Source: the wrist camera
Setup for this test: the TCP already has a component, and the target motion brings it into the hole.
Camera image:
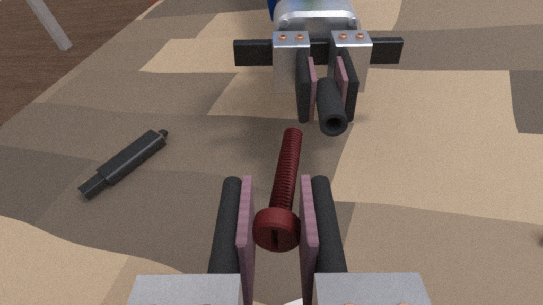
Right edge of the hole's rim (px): (342, 124)
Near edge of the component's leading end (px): (291, 126)
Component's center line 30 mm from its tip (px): (280, 209)
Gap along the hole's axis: 21.5 mm
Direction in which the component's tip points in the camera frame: [0.15, -0.66, 0.73]
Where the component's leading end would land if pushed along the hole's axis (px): (290, 95)
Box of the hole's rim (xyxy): [325, 119, 342, 132]
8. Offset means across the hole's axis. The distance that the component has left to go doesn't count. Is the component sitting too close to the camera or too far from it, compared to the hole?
Too close
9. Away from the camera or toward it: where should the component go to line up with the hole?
Away from it
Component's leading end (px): (293, 133)
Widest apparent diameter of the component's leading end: 19 px
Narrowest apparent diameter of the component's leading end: 14 px
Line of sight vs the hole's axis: 38°
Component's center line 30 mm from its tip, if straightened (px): (298, 209)
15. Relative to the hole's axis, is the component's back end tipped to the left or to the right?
Left
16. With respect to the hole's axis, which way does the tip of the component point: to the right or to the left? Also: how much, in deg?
Right, 9°
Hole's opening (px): (333, 125)
